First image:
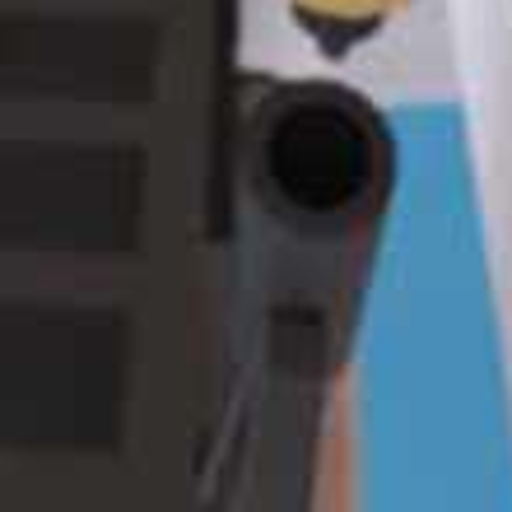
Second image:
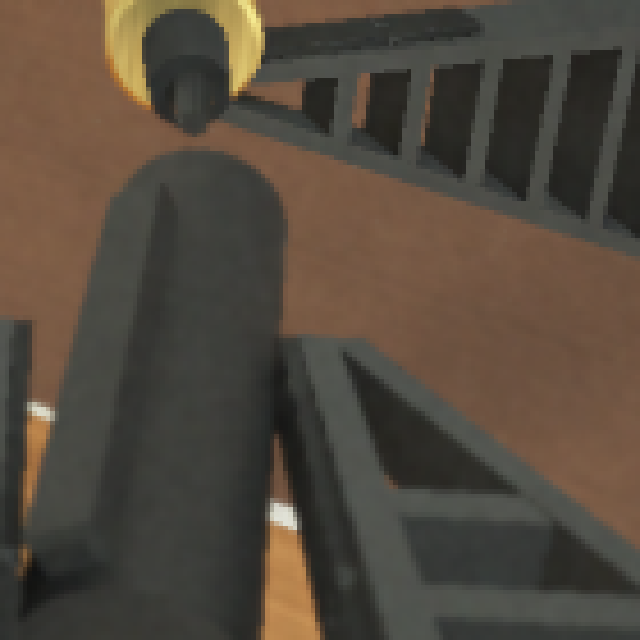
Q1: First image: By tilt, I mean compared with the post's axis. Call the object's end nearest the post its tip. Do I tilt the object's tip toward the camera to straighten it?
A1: No.
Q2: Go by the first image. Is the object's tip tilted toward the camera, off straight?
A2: Yes.
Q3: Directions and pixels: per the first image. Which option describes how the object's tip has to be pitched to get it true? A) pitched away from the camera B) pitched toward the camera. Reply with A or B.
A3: A
